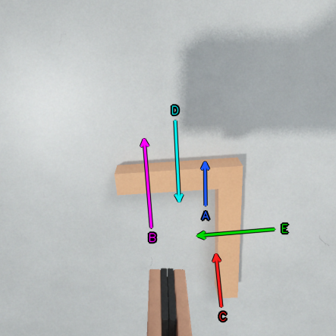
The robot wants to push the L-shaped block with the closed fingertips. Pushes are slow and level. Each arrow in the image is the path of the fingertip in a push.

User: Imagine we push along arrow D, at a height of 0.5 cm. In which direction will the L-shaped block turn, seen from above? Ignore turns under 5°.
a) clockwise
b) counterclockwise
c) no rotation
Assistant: b
